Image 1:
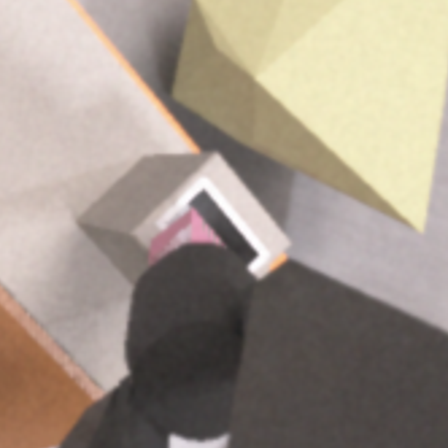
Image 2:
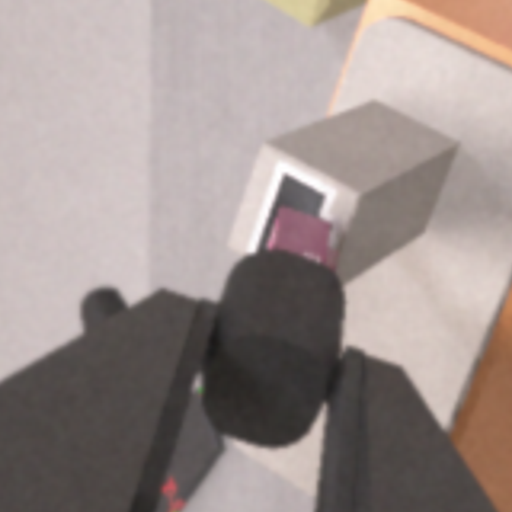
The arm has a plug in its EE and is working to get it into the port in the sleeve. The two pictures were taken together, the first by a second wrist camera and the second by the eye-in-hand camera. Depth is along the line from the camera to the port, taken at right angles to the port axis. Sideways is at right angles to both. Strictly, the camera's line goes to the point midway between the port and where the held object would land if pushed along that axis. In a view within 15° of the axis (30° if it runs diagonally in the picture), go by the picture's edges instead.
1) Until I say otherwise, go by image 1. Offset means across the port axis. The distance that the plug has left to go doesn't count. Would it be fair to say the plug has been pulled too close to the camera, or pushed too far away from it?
pulled

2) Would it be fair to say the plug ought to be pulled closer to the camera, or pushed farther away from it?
pushed

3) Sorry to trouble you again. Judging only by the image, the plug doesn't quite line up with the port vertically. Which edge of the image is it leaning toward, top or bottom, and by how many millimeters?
Bottom, 3 mm

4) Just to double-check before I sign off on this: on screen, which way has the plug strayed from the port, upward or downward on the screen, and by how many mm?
Downward, 3 mm

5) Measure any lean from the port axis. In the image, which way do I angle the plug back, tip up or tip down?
Tip down

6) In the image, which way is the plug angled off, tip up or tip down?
Tip up

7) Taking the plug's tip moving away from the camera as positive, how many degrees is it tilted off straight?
14°

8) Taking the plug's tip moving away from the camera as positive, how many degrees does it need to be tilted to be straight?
-14°

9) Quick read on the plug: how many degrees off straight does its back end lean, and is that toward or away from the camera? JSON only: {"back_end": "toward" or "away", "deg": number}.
{"back_end": "toward", "deg": 14}
